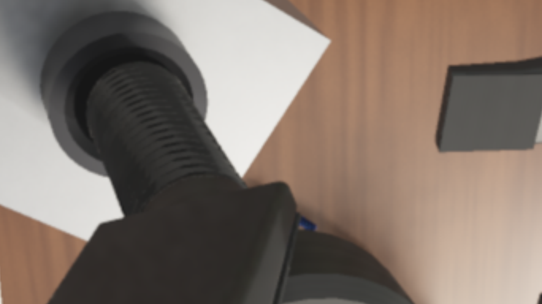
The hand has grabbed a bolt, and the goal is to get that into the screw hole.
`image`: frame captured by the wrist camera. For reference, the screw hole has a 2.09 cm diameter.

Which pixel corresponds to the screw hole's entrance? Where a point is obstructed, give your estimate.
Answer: [130, 107]
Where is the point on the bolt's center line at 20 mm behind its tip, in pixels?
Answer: [156, 145]
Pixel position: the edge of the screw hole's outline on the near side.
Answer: [107, 62]
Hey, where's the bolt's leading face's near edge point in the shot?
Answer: [117, 68]
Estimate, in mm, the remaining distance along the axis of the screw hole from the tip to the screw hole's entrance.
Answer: 1.7 mm
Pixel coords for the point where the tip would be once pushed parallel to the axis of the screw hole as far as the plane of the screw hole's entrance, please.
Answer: [135, 105]
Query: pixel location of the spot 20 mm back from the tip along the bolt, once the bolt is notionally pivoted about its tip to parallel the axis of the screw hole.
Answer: [158, 149]
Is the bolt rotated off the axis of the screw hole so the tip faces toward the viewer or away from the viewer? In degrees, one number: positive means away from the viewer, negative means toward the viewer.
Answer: 2.6
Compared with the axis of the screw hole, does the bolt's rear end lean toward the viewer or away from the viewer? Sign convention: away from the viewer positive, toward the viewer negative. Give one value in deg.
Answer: -2.6
